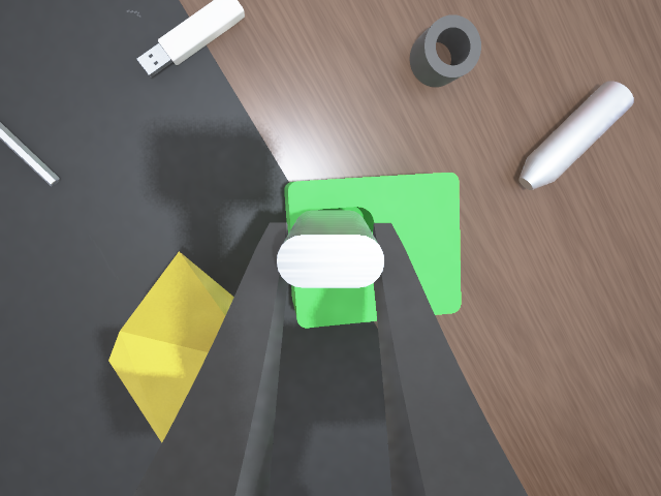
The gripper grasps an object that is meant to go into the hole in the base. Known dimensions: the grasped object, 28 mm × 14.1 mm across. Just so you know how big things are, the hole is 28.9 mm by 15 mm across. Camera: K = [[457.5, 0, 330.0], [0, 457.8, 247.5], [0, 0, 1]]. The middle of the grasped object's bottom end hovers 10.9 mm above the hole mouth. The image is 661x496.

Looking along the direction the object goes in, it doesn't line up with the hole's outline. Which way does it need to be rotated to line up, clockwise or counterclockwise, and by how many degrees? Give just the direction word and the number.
counterclockwise 3

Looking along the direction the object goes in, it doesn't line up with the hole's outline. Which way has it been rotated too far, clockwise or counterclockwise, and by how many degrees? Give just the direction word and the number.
clockwise 3

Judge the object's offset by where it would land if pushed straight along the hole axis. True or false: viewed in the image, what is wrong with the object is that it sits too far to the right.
False

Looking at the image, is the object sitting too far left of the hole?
Yes

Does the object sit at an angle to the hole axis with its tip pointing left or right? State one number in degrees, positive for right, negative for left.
8

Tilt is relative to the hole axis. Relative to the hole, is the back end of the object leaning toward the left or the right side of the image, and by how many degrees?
Toward the left side, 8 degrees

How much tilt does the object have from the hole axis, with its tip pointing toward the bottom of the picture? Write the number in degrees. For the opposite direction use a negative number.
-3

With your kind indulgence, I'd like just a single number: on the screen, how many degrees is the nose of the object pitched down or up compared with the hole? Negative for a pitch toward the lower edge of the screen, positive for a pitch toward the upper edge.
+3°
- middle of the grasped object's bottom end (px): x=330, y=228
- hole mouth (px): x=340, y=225
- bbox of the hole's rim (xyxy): [306, 206, 374, 244]
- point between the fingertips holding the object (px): x=330, y=241
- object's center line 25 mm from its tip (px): x=330, y=238
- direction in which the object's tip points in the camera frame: [0.00, -0.18, 0.98]
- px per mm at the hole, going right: 2.4
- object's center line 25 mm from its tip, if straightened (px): x=340, y=235
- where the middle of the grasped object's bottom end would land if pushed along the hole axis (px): x=326, y=225
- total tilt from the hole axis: 8 degrees
